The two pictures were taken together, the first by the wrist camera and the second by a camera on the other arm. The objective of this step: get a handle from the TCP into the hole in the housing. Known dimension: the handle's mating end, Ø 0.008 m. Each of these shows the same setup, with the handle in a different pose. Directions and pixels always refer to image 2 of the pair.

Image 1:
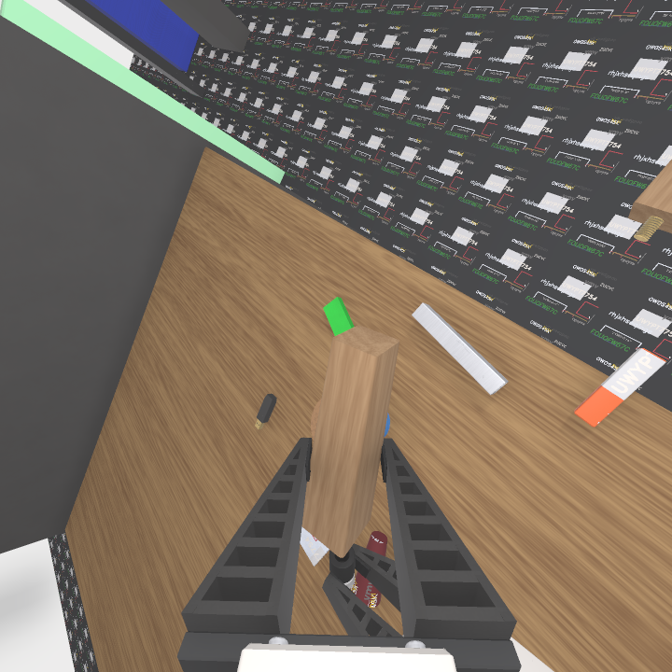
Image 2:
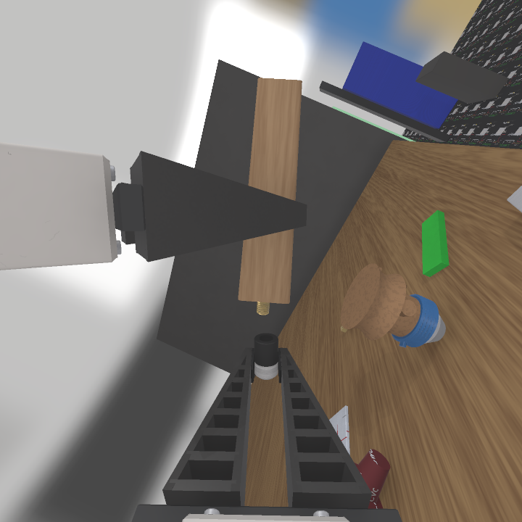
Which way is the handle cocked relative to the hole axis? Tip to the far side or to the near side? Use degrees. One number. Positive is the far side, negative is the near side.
6
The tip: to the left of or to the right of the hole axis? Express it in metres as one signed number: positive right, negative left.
-0.0021
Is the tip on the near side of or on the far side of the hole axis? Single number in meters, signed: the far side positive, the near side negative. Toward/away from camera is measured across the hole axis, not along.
0.0048
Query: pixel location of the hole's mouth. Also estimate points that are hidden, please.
(266,338)
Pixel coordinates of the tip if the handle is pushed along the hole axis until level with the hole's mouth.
(262,334)

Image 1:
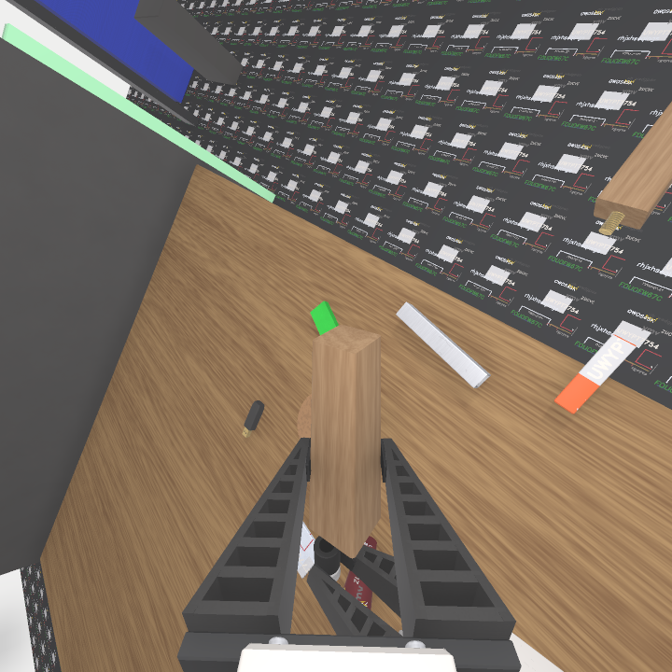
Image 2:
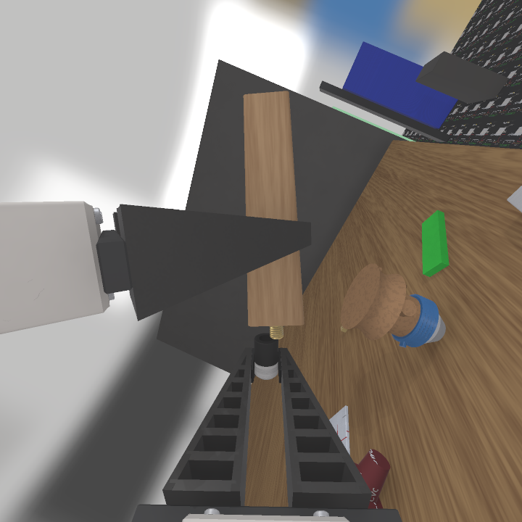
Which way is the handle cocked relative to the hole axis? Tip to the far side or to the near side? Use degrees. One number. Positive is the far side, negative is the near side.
2
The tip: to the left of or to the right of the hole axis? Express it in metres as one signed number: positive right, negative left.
0.0063
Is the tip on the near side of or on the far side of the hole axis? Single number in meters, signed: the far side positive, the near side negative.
-0.0082
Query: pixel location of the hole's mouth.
(266,338)
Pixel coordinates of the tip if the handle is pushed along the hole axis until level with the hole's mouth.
(276,344)

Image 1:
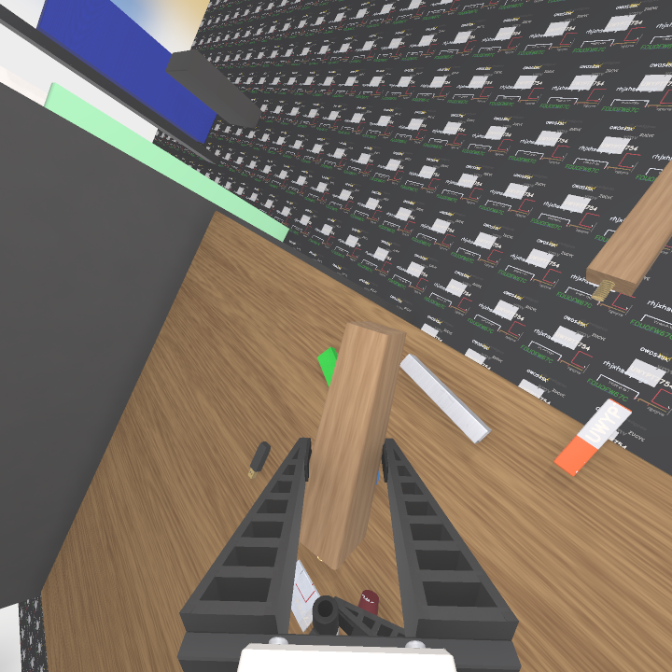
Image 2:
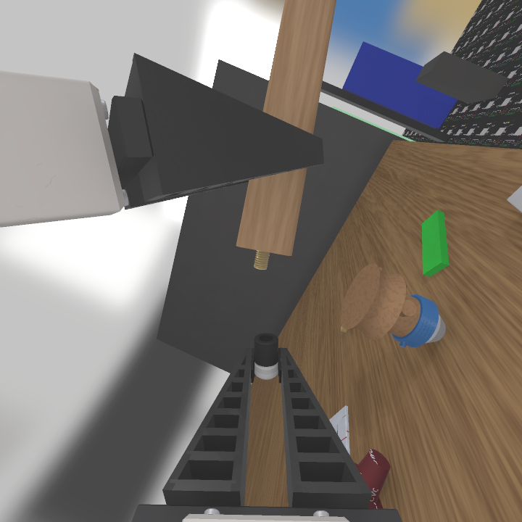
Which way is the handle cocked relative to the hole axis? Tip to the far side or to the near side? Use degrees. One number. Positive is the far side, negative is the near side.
8
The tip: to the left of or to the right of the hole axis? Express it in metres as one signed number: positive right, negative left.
-0.0034
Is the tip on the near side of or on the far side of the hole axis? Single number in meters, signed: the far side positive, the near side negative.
-0.0025
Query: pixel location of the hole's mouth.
(266,338)
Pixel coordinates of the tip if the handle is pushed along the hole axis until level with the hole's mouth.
(260,340)

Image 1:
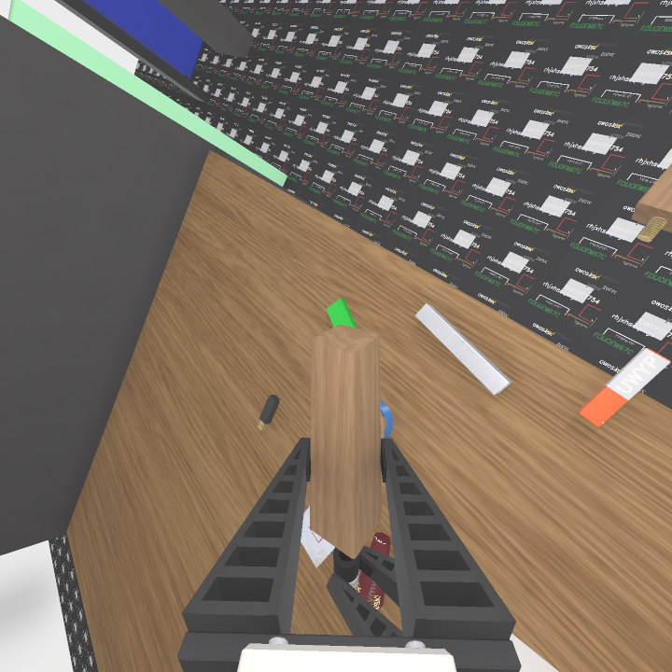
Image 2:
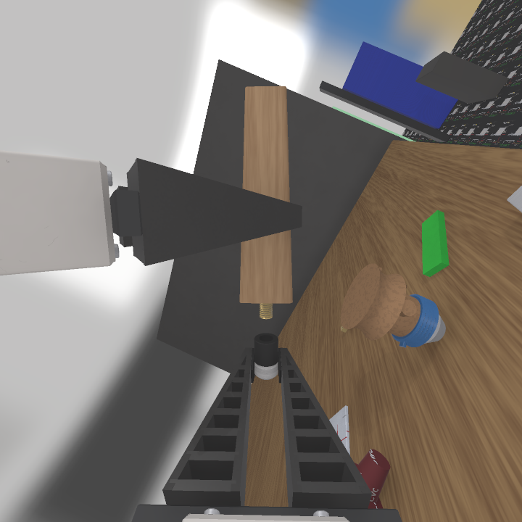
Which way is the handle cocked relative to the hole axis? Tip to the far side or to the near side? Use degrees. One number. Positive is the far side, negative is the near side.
0
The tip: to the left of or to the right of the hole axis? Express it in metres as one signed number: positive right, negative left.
0.0000
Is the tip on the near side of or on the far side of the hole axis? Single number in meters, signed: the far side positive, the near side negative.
0.0000
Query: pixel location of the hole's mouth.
(266,338)
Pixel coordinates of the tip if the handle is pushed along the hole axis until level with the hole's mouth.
(266,338)

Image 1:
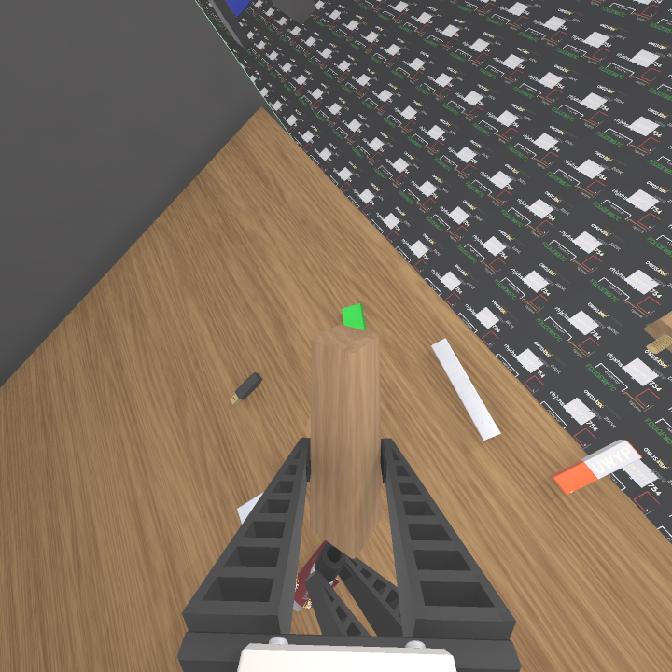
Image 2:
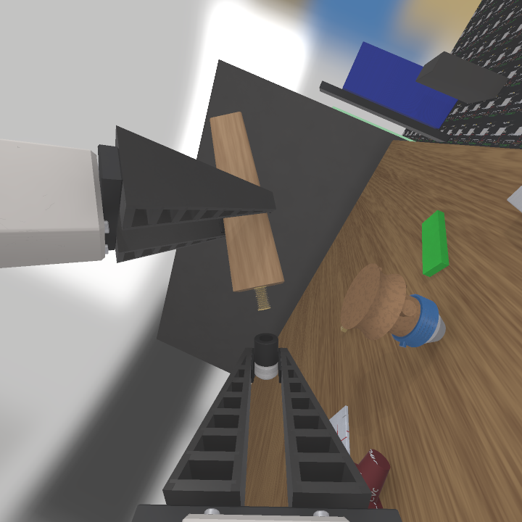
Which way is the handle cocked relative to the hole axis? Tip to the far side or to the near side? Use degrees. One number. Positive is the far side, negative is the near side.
-17
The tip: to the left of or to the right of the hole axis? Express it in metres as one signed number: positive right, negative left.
-0.0010
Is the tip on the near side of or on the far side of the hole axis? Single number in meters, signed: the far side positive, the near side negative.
-0.0014
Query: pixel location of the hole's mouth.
(266,338)
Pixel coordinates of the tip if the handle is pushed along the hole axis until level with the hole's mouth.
(264,339)

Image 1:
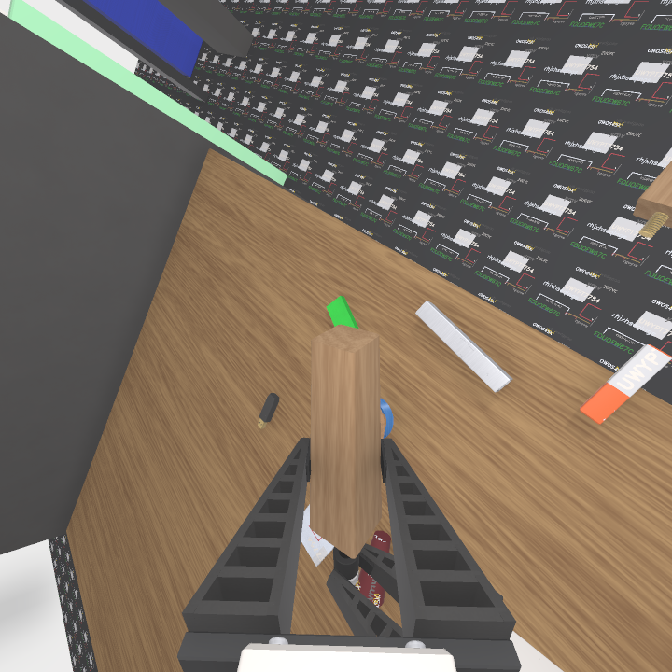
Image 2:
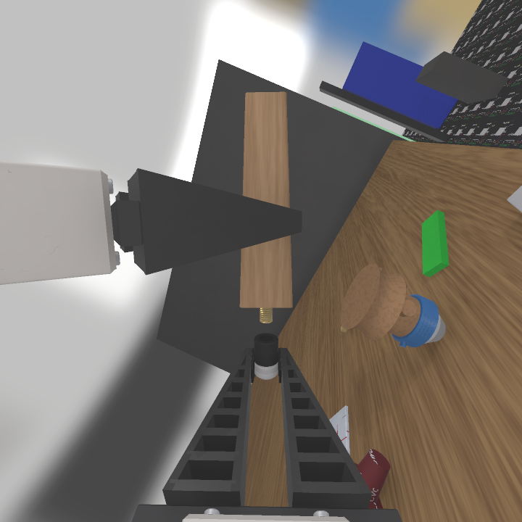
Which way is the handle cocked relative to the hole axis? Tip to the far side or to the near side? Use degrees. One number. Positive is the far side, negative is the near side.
0
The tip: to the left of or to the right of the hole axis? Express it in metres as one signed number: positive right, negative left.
0.0000
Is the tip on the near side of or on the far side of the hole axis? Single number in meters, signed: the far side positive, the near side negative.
0.0000
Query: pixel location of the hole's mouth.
(266,338)
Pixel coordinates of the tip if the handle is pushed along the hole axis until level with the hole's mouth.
(266,338)
